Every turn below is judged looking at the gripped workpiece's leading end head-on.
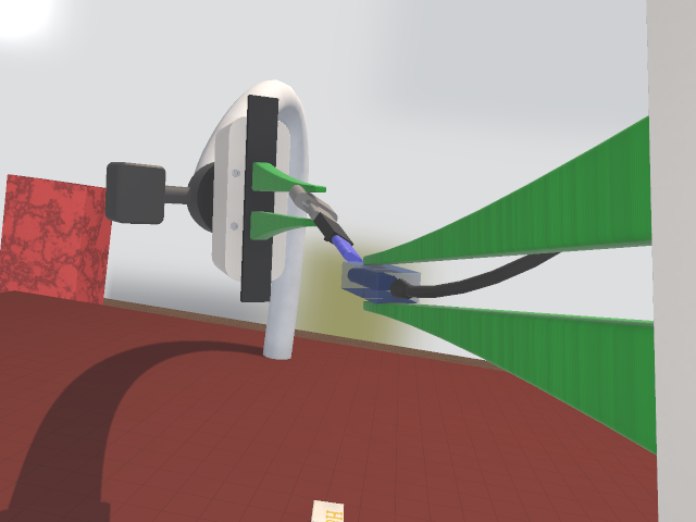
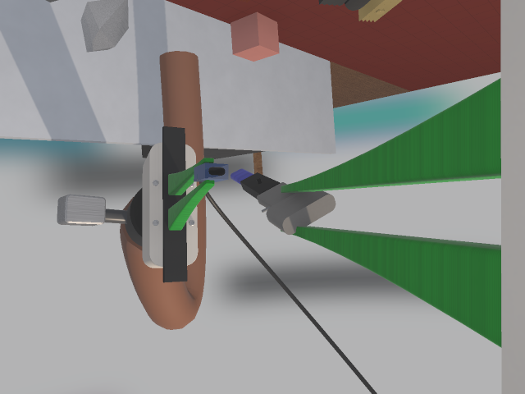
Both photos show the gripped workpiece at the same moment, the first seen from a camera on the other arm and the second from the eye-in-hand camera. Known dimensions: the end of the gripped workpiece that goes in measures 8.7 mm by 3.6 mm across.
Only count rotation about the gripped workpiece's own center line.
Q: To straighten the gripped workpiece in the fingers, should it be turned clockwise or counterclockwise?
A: counterclockwise
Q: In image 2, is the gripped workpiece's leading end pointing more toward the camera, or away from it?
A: away
